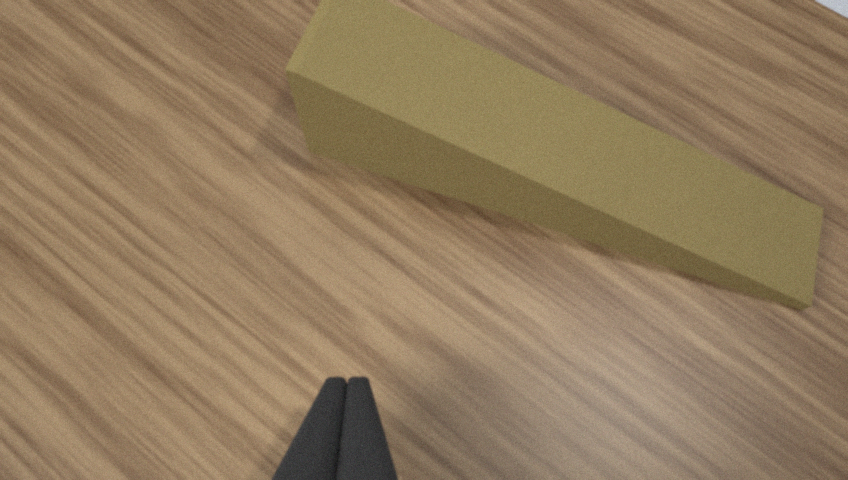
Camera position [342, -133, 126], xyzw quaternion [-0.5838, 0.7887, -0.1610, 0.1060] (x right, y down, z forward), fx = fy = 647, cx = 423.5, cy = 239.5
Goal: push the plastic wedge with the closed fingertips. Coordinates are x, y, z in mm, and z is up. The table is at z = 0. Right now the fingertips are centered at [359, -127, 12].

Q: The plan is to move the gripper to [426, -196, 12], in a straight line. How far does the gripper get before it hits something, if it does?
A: About 46 mm

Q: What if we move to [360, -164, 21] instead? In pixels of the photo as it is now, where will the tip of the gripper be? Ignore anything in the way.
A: [554, 330]
